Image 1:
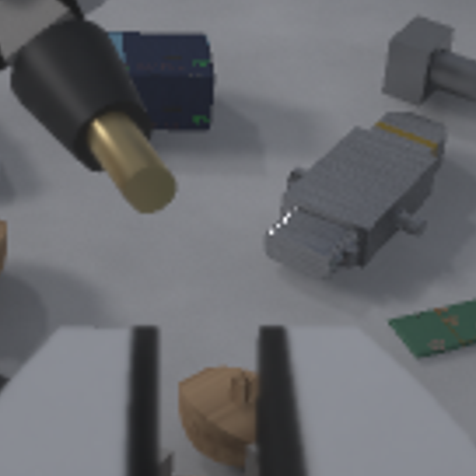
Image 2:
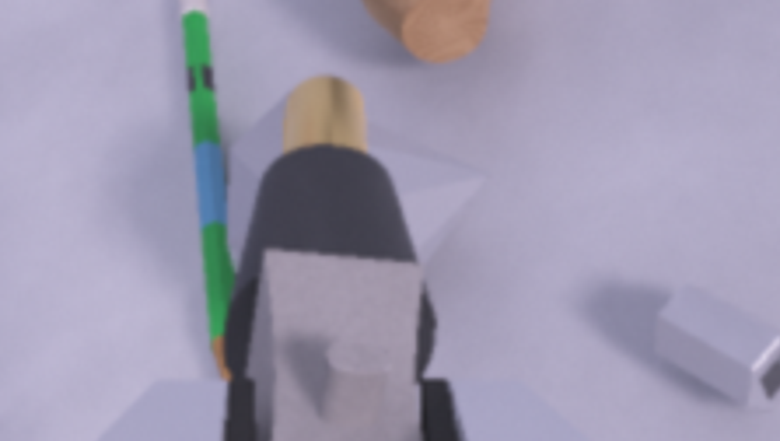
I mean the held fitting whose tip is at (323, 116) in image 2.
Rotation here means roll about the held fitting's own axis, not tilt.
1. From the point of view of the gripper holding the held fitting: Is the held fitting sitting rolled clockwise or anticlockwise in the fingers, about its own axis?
clockwise

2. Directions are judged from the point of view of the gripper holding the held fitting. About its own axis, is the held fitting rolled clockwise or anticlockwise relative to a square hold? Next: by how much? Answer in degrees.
7 degrees clockwise
